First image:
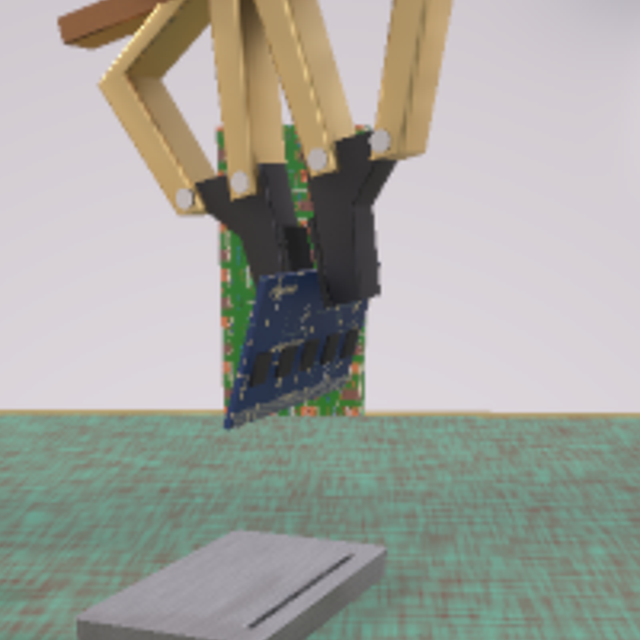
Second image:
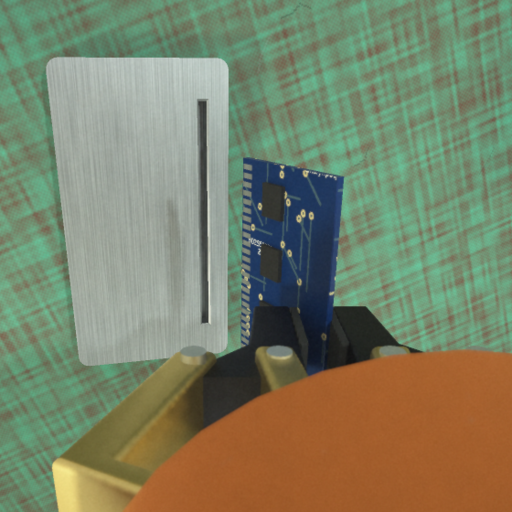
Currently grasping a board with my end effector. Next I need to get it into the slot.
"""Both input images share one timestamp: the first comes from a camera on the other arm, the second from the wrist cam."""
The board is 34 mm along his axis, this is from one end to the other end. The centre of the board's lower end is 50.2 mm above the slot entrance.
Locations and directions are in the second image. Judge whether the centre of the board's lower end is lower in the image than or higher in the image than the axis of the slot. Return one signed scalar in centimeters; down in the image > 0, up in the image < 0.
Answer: 0.98
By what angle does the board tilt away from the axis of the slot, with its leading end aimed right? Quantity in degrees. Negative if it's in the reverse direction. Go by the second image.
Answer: -17
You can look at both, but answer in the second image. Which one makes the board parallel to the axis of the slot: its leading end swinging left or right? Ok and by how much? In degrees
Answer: 17° right
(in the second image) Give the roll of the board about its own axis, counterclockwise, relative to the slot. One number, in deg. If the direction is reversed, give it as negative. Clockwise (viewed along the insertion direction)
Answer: 0
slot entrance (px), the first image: [304, 586]
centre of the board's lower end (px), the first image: [289, 406]
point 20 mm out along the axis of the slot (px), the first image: [304, 515]
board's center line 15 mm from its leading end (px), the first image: [305, 347]
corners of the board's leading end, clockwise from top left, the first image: [225, 427], [337, 386], [342, 388], [231, 429]
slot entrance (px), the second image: [204, 221]
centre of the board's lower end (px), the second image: [243, 301]
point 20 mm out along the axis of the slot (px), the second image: [217, 236]
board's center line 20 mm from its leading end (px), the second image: [288, 327]
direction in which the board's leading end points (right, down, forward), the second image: [-0.50, -0.37, 0.78]
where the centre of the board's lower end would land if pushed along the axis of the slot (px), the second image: [204, 250]
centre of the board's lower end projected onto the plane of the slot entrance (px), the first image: [290, 596]
